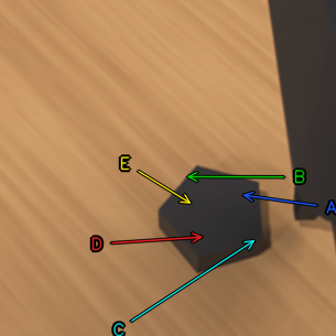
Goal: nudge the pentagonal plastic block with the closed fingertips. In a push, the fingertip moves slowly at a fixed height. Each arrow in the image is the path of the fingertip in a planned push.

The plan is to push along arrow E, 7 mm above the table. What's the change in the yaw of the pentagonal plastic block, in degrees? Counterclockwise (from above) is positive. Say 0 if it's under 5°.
0

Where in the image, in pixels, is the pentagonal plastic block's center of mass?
(214, 218)

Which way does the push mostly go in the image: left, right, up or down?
right

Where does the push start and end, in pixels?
From (138, 171) to (189, 202)
